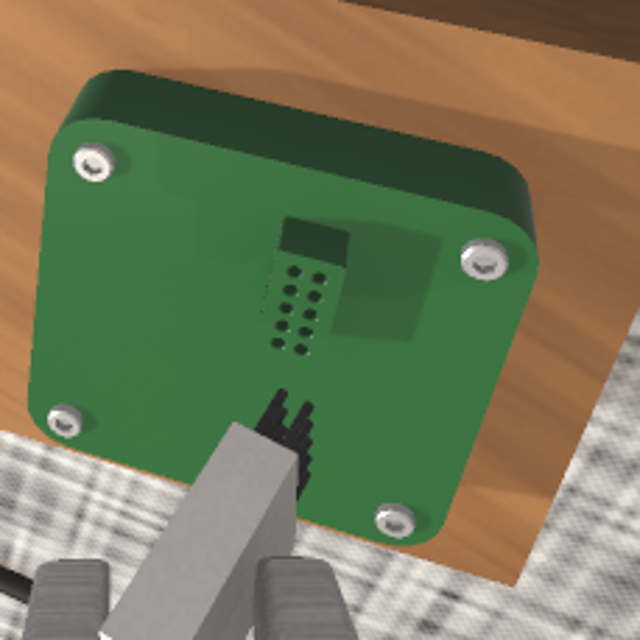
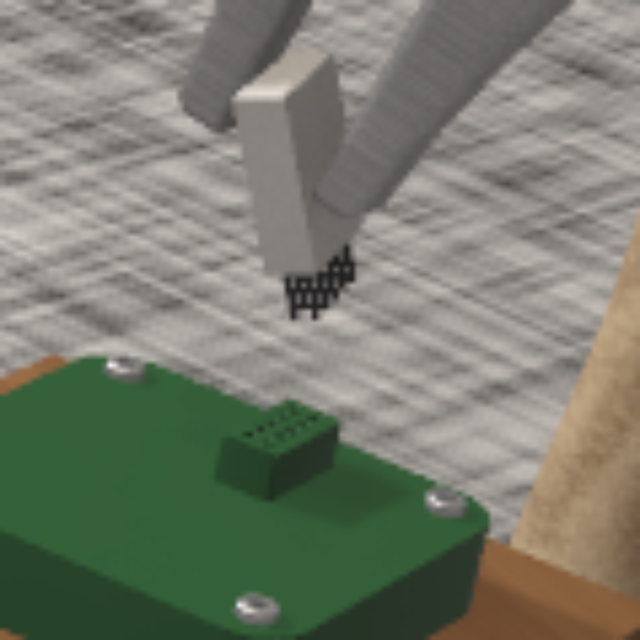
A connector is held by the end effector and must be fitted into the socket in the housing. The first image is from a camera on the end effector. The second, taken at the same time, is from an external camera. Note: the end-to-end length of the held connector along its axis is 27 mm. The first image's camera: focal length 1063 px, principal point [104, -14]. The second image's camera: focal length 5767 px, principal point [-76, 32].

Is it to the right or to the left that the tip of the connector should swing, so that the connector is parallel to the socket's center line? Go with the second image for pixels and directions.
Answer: left
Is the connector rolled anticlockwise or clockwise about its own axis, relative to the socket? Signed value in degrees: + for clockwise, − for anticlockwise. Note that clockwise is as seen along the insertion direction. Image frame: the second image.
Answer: -7
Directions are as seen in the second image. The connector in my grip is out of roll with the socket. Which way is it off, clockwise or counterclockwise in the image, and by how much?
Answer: Counterclockwise, by 7°.
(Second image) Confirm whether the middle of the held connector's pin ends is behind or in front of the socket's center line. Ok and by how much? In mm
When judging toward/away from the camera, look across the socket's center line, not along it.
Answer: 0 mm
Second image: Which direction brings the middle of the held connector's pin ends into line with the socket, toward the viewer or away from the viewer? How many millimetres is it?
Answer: 0 mm
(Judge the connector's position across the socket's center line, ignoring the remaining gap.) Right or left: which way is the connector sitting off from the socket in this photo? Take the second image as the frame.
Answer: right
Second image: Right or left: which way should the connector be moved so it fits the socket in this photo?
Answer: left
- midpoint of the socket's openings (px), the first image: [298, 312]
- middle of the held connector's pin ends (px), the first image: [295, 433]
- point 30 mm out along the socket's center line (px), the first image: [256, 568]
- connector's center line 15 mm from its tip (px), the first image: [214, 572]
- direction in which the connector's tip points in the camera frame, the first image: [0.57, -0.48, 0.67]
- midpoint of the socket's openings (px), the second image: [283, 426]
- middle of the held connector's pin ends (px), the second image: [324, 299]
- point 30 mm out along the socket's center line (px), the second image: [337, 177]
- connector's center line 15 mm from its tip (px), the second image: [300, 172]
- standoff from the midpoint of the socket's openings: 16 mm
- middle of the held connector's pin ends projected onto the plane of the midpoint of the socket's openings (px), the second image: [295, 430]
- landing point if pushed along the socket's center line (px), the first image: [312, 313]
